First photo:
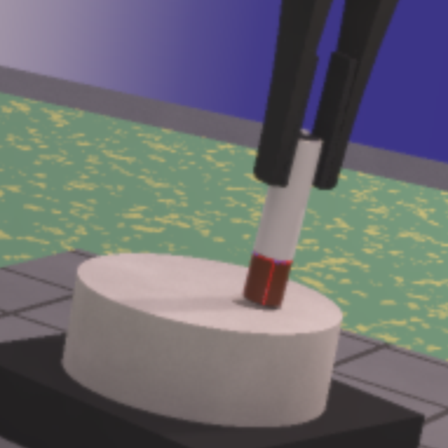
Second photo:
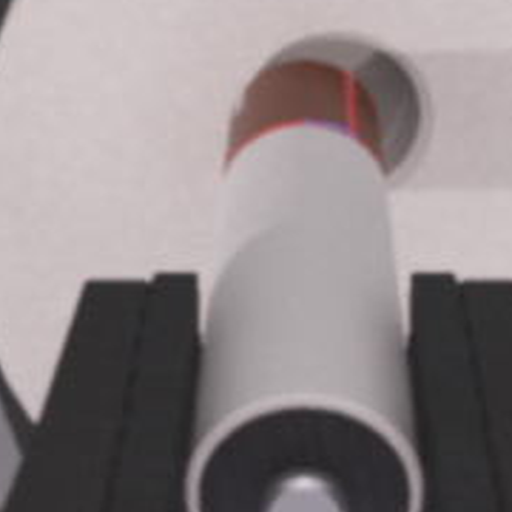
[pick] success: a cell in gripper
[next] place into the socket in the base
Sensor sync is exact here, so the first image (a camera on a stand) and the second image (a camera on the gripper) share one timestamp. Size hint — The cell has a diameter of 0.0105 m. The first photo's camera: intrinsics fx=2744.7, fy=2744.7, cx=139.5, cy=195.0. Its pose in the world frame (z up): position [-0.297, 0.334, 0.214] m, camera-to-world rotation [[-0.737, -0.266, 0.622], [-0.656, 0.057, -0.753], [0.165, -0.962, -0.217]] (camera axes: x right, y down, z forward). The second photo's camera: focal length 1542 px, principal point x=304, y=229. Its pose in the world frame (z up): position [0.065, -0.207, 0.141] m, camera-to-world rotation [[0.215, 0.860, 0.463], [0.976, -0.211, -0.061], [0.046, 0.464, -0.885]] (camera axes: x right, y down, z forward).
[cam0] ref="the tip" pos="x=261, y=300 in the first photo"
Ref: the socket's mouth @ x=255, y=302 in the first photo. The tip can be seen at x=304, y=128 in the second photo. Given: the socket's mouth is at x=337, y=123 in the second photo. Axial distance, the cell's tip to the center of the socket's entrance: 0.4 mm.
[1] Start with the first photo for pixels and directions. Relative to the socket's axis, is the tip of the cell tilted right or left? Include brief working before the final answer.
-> Tip at x=261, y=300
30 mm back along its center line: x=289, y=188
If it were straight, that would be at x=282, y=186
The difference has a component of 7.0 px right
At about 3.97 px/mm, that's 7.0 / 3.97 = 1.8 mm
Its rear end leans asin(1.8 / 30) = 3° that way, so its tip points left
So: left
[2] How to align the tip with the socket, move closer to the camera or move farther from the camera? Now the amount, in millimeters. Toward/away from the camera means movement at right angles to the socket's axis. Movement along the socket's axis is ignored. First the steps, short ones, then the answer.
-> The first photo: tip at x=261, y=300, socket at x=255, y=302
The second photo: tip at x=304, y=128, socket at x=337, y=123
Let g be the gap along the axis, d the offset away from the first photo's camera, and s the offset to the right in the first photo
s ≈ 1.6 mm
In the first photo it looks 0.8 mm out along the axis: 0.97 g + 0.25 d = 0.8
In the second photo it looks -2.3 mm across the axis (right is positive): -0.76 d - 0.65 s = -2.3
Solving: g = 0.4 mm, d = 1.7 mm
So: closer, 1.7 mm
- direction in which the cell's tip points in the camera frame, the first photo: [-0.22, 0.95, 0.22]
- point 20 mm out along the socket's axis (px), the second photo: x=359, y=260
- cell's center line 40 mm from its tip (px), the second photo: x=304, y=448
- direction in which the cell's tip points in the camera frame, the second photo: [0.00, -0.43, 0.90]
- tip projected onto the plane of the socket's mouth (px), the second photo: x=304, y=126
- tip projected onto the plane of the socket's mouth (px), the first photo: x=261, y=301
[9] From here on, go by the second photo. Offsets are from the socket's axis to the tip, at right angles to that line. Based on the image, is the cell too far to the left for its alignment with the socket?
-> Yes
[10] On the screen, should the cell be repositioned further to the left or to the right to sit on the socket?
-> It should be repositioned further to the right.
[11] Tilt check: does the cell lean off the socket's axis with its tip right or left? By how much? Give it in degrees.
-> right, 2 deg
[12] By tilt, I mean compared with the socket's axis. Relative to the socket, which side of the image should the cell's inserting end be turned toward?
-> Left
